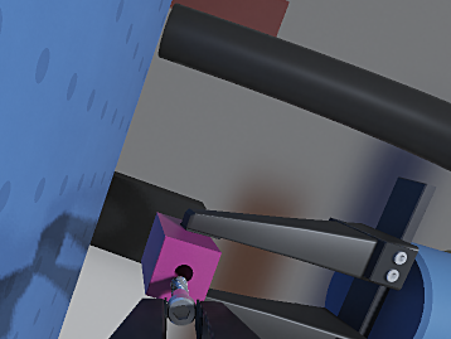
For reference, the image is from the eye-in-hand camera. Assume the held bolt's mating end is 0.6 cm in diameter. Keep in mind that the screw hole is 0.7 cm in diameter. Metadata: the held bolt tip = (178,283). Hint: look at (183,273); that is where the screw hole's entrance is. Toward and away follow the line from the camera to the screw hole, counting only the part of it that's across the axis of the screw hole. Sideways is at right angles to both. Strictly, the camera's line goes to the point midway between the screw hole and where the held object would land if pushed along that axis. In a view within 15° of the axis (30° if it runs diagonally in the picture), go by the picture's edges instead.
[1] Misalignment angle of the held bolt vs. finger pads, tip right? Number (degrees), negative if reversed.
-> 0
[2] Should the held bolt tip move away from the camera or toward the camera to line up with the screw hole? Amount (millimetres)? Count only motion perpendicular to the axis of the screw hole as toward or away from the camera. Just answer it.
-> 2.5 mm toward
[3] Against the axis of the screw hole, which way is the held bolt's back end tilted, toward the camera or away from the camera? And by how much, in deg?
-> 4 deg toward
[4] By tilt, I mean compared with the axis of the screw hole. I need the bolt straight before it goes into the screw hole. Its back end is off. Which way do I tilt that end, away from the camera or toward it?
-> Away from the camera.
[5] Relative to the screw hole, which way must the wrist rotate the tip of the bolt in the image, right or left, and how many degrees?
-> Left, 4 degrees
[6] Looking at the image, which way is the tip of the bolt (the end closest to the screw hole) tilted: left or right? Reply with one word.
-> right
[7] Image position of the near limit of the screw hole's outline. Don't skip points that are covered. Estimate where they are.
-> (180,265)
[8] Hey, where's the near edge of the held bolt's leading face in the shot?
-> (176,276)
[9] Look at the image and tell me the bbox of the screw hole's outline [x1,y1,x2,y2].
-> [174, 264, 193, 282]
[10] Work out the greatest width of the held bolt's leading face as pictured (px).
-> 16
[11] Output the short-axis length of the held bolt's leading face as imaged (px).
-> 15
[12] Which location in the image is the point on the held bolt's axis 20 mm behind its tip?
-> (180,301)
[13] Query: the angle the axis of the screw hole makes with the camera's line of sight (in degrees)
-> 19
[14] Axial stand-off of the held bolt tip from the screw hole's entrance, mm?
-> 1.6 mm
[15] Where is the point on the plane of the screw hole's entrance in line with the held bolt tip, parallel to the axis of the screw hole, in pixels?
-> (178,282)
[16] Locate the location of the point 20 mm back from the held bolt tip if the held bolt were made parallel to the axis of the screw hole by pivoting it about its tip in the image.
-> (185,303)
